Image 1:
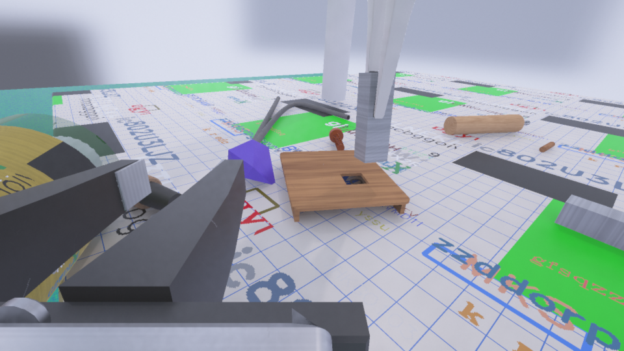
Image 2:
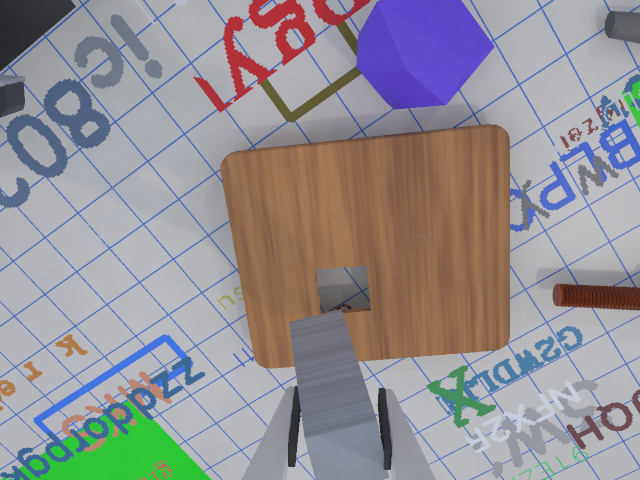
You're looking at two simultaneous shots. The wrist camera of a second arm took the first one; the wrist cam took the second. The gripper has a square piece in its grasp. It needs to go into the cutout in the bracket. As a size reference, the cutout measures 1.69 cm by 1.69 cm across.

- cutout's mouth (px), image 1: (354, 178)
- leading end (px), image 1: (370, 158)
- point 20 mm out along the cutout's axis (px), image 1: (357, 153)
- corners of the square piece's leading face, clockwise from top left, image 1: (354, 156), (375, 155), (387, 161), (364, 163)
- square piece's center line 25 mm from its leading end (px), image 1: (373, 121)
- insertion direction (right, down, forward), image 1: [-0.05, 0.89, 0.45]
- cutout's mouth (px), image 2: (343, 290)
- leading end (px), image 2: (320, 338)
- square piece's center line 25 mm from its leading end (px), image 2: (330, 384)
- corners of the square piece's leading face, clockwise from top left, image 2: (288, 321), (341, 309), (351, 354), (300, 367)
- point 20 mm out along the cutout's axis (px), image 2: (343, 320)
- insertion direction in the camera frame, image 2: [0.03, -0.37, 0.93]
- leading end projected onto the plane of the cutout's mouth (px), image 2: (322, 309)
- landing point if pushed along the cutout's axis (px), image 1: (366, 183)
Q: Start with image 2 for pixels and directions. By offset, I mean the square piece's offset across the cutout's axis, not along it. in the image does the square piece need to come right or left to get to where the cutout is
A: right
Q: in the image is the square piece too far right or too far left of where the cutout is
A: too far left
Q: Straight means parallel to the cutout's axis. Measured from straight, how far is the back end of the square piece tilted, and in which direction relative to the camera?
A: 2°, toward the camera
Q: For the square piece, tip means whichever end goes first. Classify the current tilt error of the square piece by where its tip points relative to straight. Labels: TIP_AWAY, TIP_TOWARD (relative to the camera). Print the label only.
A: TIP_AWAY
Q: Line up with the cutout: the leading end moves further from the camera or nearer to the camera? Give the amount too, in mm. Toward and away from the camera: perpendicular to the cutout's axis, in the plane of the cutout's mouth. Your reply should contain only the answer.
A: nearer, 7 mm
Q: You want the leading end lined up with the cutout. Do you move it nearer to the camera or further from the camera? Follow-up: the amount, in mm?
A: nearer, 7 mm
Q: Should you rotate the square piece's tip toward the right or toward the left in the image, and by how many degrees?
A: Toward the right, 8°
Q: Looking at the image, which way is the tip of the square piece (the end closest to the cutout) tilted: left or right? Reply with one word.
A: left
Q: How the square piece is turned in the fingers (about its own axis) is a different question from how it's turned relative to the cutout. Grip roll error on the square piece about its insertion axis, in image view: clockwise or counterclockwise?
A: counterclockwise
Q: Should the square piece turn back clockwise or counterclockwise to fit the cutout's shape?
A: clockwise
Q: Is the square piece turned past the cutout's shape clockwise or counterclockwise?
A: counterclockwise
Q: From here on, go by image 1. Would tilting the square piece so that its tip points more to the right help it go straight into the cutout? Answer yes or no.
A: no
